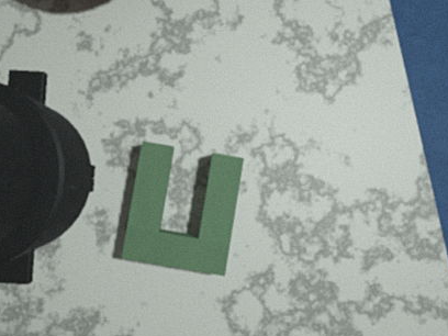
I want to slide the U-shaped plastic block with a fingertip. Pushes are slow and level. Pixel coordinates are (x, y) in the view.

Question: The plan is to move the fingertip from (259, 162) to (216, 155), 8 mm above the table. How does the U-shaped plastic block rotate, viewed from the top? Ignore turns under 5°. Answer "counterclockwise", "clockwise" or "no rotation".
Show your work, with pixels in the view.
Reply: In the view, it goes mostly left.
The center of mass is at (182, 213).
The push's line passes above the center of mass.
Pushing left, above the center of mass, turns it counterclockwise.
Answer: counterclockwise
